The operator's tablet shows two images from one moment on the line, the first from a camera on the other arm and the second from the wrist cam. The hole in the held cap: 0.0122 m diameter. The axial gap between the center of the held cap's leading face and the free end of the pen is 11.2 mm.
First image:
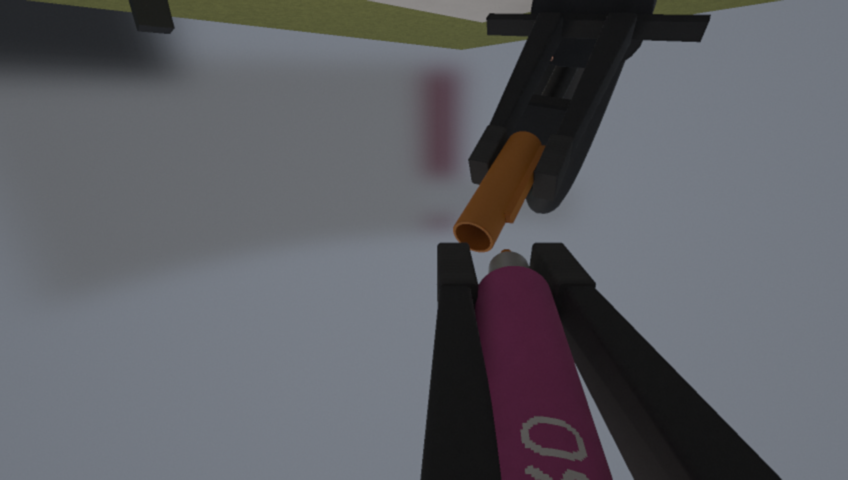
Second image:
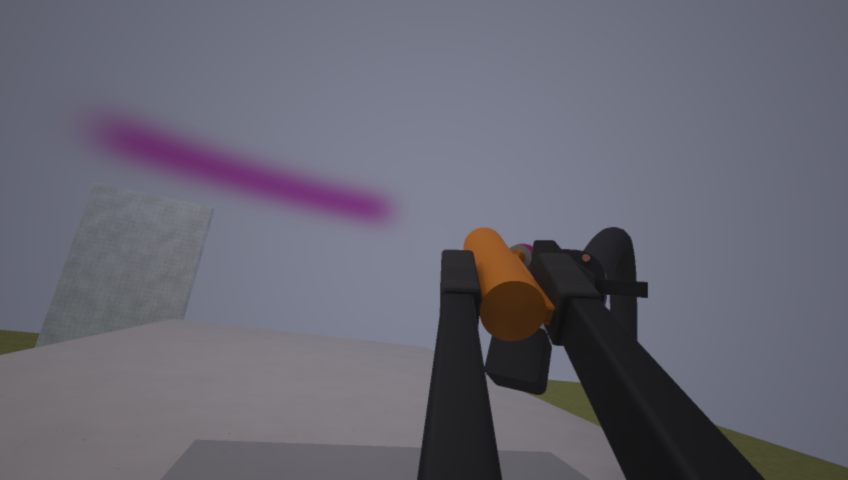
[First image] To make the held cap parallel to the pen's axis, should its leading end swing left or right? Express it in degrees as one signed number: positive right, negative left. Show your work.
Leading end at (472, 237)
50 mm back along its center line: (522, 151)
If it were straight, that would be at (475, 193)
The difference has a component of 47.1 px right
At about 2.37 px/mm, that's 47.1 / 2.37 = 19.9 mm
Its back end leans asin(19.9 / 50) = 23° that way, so its leading end points left
Answer: +23
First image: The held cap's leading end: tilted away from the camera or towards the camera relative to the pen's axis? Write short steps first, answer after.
Leading end at (472, 237)
50 mm back along its center line: (522, 151)
If it were straight, that would be at (475, 193)
The difference has a component of 43.5 px towards the camera
At about 2.3 px/mm, that's 43.5 / 2.3 = 18.9 mm
Its back end leans asin(18.9 / 50) = 22° that way, so its leading end points away from the camera
Answer: away
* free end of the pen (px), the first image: (506, 254)
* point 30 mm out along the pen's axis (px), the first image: (501, 218)
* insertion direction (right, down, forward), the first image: [-0.14, 0.42, -0.90]
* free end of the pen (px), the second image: (515, 253)
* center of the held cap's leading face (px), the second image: (483, 246)
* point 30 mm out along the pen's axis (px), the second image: (501, 237)
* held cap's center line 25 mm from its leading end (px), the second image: (493, 269)
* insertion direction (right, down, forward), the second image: [0.36, 0.20, 0.91]
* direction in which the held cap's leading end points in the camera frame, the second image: [0.02, -0.26, 0.96]
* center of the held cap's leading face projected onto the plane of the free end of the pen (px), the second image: (489, 251)
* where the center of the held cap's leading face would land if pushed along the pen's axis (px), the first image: (471, 252)
